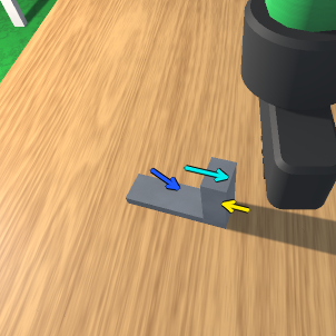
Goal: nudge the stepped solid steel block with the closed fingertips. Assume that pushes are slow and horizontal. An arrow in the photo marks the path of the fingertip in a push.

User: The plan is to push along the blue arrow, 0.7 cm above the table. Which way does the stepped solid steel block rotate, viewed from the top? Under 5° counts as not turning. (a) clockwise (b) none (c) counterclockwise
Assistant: c
